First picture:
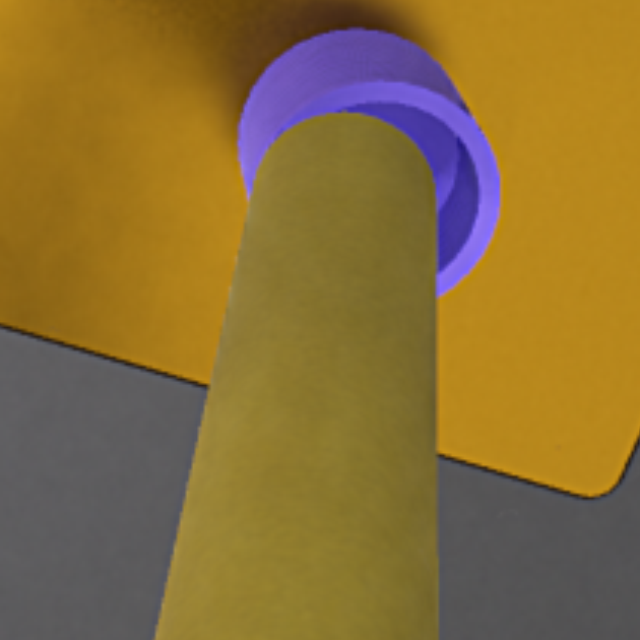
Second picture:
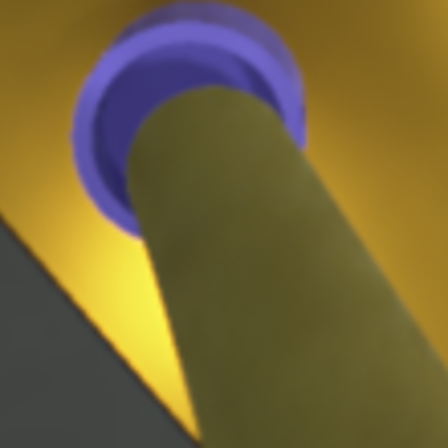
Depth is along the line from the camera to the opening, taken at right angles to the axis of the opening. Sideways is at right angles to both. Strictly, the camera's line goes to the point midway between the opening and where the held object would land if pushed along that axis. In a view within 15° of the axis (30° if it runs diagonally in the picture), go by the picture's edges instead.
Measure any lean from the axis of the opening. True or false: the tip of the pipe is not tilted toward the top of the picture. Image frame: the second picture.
False
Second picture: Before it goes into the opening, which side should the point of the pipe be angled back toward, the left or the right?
It should be angled back toward the right.
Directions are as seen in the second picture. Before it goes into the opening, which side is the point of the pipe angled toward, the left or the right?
It's angled toward the left.
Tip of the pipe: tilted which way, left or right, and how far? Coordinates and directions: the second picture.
9° to the left
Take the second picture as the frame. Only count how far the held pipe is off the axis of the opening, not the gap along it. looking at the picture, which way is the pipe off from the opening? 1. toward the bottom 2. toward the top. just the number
1
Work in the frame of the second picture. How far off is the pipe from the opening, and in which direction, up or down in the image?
2.6 mm down
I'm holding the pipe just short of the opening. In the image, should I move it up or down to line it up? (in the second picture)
up
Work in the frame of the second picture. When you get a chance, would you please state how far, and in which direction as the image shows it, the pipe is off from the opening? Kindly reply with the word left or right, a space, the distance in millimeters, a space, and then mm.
right 2.2 mm
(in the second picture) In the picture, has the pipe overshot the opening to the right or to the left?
It has overshot to the right.
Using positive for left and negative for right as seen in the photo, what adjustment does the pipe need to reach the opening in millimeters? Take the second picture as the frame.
+2.2 mm
